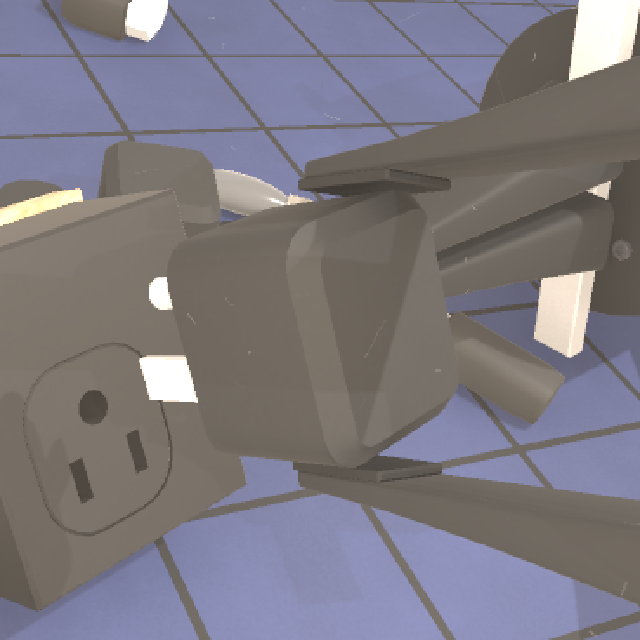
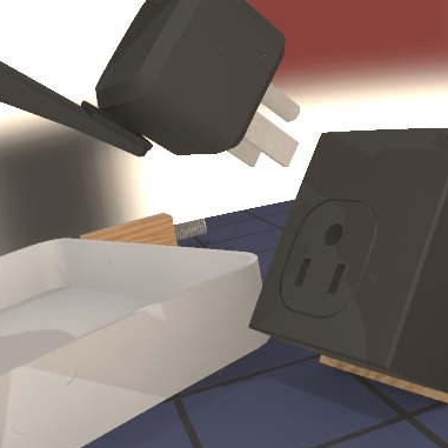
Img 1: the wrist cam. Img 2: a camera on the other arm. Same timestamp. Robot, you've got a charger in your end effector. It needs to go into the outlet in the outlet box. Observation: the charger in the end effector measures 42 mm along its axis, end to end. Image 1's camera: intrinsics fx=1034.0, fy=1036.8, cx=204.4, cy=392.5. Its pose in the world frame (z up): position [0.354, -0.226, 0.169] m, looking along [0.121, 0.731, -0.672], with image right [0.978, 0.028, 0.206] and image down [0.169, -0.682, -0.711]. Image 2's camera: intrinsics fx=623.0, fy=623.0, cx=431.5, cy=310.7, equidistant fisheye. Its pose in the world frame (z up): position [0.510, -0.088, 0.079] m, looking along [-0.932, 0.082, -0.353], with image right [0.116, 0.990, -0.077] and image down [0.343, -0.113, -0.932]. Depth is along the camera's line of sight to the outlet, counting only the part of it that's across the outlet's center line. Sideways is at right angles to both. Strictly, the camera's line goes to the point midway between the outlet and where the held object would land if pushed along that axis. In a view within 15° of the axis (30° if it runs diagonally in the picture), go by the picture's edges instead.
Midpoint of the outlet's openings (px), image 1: (102, 438)
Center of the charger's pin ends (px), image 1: (169, 331)
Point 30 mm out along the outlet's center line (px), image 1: (218, 457)
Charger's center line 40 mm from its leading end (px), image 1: (380, 325)
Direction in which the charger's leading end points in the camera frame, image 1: [-0.67, -0.03, 0.75]
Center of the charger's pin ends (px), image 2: (283, 136)
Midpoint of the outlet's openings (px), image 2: (325, 256)
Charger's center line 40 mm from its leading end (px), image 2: (149, 38)
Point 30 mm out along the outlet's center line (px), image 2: (235, 207)
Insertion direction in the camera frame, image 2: [0.54, 0.30, 0.79]
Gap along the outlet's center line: 25.5 mm
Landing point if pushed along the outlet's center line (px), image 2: (353, 184)
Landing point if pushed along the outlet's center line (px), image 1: (72, 328)
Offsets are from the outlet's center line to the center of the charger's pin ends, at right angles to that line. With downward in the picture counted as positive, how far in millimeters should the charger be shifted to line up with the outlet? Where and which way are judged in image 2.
+19.2 mm
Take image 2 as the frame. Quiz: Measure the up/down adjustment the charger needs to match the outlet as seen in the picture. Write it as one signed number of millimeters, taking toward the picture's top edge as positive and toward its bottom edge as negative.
-19.2 mm
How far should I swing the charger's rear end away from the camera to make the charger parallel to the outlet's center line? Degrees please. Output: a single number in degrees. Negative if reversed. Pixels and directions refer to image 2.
0
